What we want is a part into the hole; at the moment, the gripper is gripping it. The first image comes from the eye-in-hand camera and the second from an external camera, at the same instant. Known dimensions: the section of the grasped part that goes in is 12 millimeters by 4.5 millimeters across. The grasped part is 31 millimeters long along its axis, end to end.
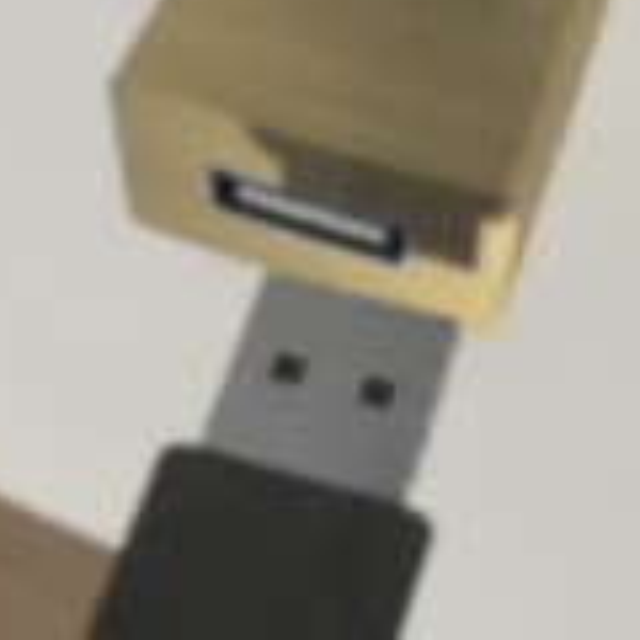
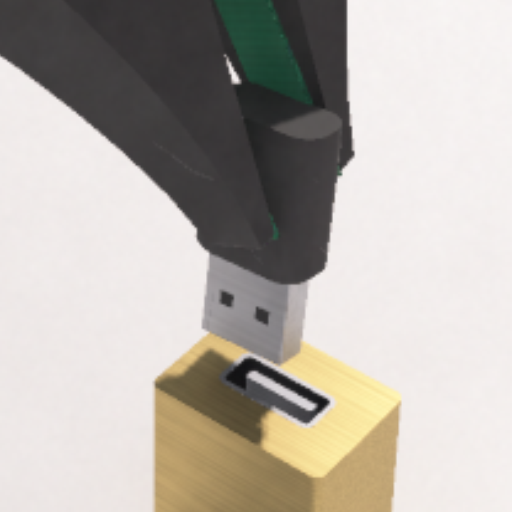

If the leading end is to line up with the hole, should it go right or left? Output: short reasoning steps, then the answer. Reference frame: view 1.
Leading end at (364, 304), hole at (306, 217)
Gap along the axis ≈ 3.9 mm
Pushed straight in, it lands at (386, 253)
Its miss has a component of 87.8 px right
Scale that way ≈ 16.38 px/mm
Offset = 87.8 / 16.38 = 5.4 mm
Answer: left
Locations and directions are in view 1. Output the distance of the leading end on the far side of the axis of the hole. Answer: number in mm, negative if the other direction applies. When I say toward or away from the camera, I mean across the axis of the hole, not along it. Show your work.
View 1: leading end at (364, 304), hole at (306, 217)
View 2: leading end at (250, 341), hole at (277, 389)
Let g be the gap along the axis, d the offset away from view 1's camera, and s the offset to the right in view 1
s ≈ 5.4 mm
In view 1 it looks 3.5 mm out along the axis: 0.88 g + 0.47 d - 0.01 s = 3.5
In view 2 it looks -3.5 mm across the axis (right is positive): 0.71 d - 0.7 s = -3.5
Solving: g = 3.8 mm, d = 0.4 mm
Answer: 0.4
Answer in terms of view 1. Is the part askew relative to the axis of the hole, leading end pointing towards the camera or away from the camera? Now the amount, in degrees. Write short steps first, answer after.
If it were straight, the part would be seen about 64° from end-on
It's seen about 75° from end-on
Its back end leans 75 - 64 = 11° away from the camera, so its leading end points towards the camera
Answer: towards, 11°
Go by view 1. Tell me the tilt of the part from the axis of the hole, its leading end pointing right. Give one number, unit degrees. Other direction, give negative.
-5
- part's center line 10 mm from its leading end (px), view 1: (311, 455)
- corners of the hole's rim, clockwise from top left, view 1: (208, 164), (406, 227), (403, 267), (212, 206)
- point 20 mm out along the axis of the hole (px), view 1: (169, 491)
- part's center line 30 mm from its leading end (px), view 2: (275, 119)
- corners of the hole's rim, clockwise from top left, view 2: (222, 378), (248, 355), (332, 401), (307, 425)
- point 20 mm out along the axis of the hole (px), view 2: (282, 262)
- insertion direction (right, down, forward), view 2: [-0.01, 0.84, 0.54]
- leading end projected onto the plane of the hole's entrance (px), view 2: (249, 364)
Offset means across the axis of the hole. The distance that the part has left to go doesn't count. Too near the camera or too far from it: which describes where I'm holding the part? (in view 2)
Too far from it.
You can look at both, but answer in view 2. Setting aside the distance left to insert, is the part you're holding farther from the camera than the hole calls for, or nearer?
Farther
